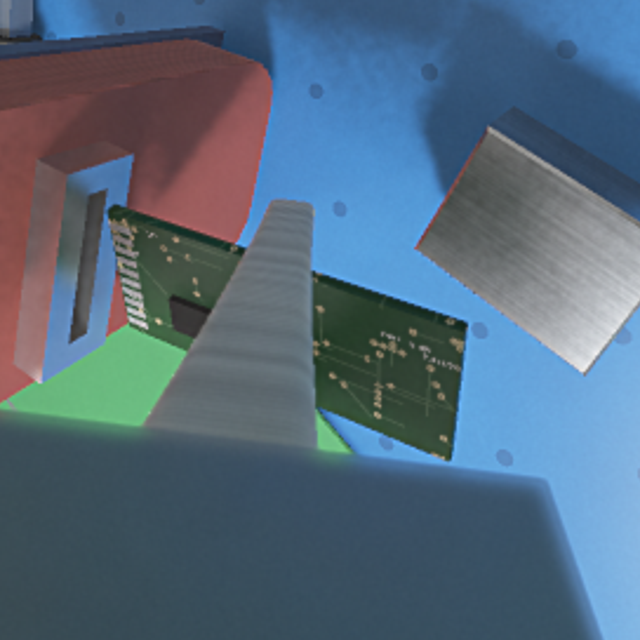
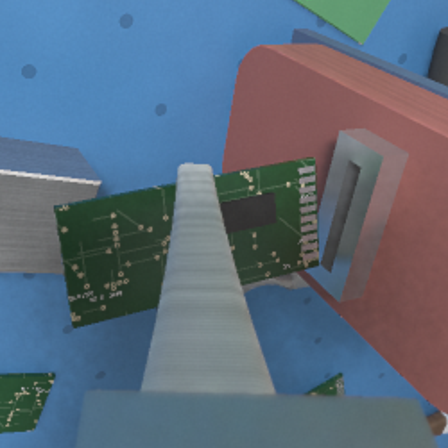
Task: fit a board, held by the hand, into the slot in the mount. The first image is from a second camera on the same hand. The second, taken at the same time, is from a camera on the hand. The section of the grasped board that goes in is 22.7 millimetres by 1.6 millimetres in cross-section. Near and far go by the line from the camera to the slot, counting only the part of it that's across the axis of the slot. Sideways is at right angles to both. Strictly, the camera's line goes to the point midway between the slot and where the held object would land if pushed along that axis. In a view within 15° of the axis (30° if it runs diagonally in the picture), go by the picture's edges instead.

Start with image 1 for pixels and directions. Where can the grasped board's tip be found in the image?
(121, 267)
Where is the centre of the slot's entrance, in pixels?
(87, 267)
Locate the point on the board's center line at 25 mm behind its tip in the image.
(266, 323)
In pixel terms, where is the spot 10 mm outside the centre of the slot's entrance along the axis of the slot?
(138, 297)
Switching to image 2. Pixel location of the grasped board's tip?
(315, 212)
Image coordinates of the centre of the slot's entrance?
(339, 218)
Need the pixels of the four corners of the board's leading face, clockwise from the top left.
(311, 156), (316, 157), (320, 265), (315, 263)
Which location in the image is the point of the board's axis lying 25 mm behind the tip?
(201, 237)
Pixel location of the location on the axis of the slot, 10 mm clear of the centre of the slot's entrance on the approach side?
(298, 225)
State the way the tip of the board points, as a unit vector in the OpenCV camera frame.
[0.94, -0.18, 0.29]
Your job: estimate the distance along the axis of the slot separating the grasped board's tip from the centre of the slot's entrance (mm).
3.2 mm
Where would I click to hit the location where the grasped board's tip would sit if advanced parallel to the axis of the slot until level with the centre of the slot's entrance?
(328, 210)
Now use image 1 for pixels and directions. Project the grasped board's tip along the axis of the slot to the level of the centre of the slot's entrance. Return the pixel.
(105, 258)
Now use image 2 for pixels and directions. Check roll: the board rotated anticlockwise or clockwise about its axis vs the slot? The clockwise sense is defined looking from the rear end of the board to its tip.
Anticlockwise
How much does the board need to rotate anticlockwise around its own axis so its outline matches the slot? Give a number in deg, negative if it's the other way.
-17
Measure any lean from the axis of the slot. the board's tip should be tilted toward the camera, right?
no
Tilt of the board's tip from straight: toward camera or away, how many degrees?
Toward, 7°
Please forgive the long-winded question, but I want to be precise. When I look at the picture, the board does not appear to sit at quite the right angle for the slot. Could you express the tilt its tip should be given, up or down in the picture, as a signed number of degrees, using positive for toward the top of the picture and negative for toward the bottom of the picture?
-3°
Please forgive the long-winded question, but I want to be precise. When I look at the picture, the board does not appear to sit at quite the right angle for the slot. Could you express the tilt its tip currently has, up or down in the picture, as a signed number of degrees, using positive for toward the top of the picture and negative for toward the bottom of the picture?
+3°
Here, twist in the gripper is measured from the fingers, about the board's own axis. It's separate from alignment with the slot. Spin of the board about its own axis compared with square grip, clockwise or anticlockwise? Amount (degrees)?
Anticlockwise, 17 deg
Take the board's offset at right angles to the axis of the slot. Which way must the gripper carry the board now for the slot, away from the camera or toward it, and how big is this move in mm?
Toward the camera, 2.7 mm.
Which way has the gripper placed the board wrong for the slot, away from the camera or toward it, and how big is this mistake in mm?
Away from the camera, 2.7 mm.
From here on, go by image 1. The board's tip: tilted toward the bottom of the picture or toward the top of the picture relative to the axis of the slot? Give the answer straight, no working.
Down
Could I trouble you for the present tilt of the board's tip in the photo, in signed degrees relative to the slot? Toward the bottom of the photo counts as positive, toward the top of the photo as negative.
+7°
